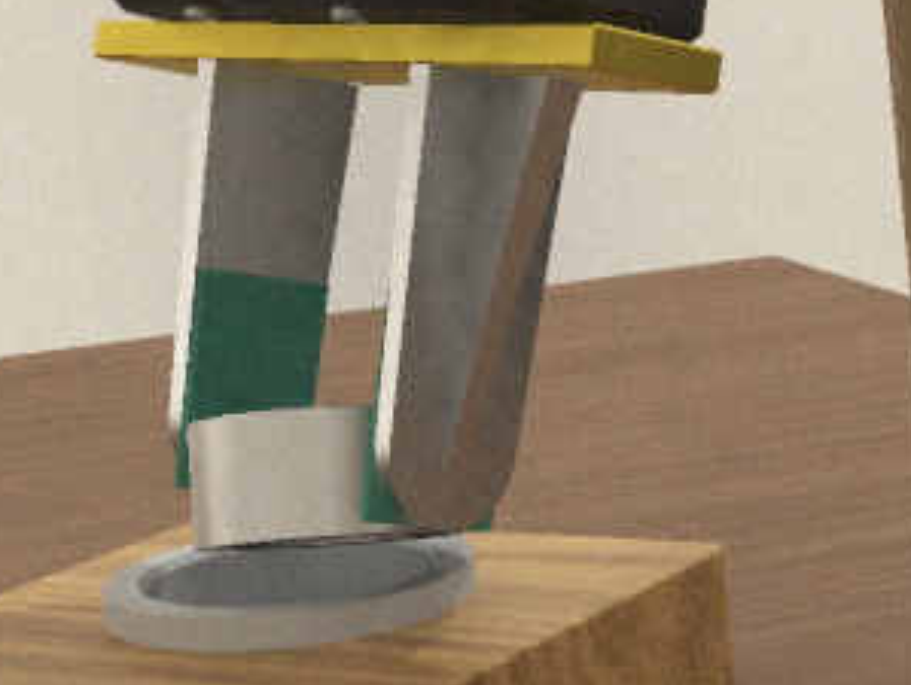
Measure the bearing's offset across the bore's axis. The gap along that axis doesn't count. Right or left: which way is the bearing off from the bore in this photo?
It's off to the right.

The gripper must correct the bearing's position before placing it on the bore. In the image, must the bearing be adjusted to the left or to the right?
To the left

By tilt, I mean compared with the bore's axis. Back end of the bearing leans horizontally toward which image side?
Right

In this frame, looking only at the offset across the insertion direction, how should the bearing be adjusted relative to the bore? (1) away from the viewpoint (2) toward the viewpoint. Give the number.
1

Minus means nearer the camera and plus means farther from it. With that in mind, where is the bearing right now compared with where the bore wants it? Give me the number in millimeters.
-10 mm

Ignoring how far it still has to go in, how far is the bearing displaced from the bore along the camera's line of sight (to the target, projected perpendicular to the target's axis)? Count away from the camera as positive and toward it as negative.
-10 mm

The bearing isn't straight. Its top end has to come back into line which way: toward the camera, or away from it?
toward

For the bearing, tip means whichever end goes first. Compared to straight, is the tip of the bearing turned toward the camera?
Yes
